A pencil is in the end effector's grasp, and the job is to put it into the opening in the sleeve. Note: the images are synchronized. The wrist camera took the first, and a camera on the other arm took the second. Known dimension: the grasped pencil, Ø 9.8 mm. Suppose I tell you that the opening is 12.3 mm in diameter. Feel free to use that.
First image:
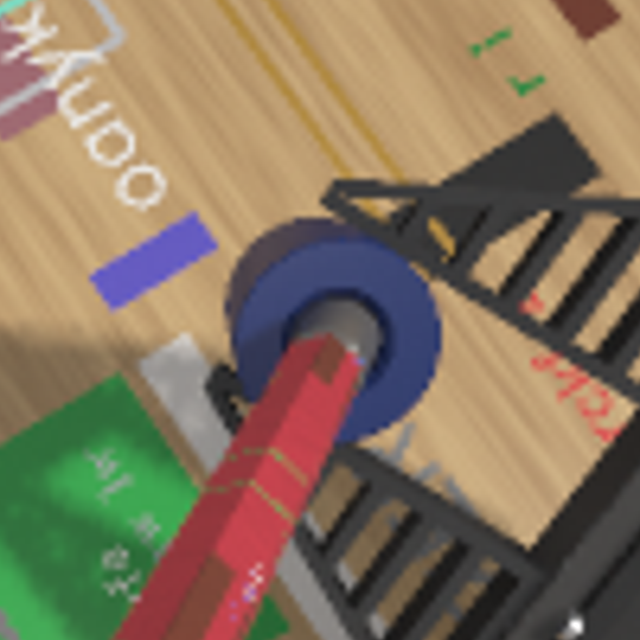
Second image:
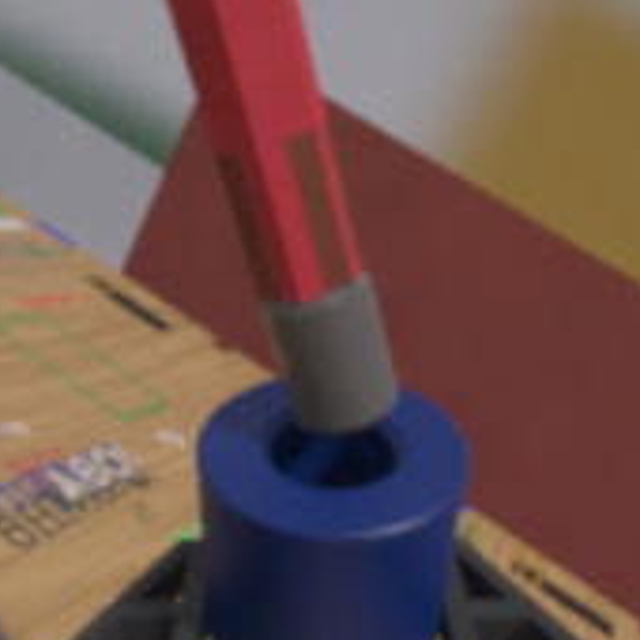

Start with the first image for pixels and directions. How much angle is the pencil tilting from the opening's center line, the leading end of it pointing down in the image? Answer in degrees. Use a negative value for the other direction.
-11
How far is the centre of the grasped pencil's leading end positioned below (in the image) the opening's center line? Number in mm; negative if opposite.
-1.6
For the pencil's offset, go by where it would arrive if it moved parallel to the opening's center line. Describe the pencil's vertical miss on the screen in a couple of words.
Too far up
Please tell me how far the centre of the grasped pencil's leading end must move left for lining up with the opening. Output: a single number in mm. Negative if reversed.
0.1
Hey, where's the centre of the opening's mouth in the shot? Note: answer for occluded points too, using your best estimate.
[337, 344]
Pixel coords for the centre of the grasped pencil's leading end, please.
[341, 334]
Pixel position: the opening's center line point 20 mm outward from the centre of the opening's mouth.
[356, 372]
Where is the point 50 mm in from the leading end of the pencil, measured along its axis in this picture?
[251, 506]
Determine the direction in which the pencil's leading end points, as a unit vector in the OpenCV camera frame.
[0.34, -0.47, 0.81]
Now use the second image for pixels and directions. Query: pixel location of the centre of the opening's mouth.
[332, 442]
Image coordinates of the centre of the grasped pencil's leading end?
[349, 413]
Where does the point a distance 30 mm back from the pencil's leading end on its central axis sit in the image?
[255, 80]
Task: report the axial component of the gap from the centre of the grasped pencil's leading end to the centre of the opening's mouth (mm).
2.9 mm
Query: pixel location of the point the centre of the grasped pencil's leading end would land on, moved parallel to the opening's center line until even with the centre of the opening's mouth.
[347, 437]
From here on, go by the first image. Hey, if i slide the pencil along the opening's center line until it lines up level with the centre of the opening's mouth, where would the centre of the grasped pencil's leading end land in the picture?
[338, 331]
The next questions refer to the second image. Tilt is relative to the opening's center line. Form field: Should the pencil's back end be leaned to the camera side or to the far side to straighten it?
The back end should be leaned 7° to the camera side.
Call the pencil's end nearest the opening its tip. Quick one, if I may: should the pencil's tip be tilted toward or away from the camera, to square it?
Away
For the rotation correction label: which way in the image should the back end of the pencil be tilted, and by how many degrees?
Right, 18°
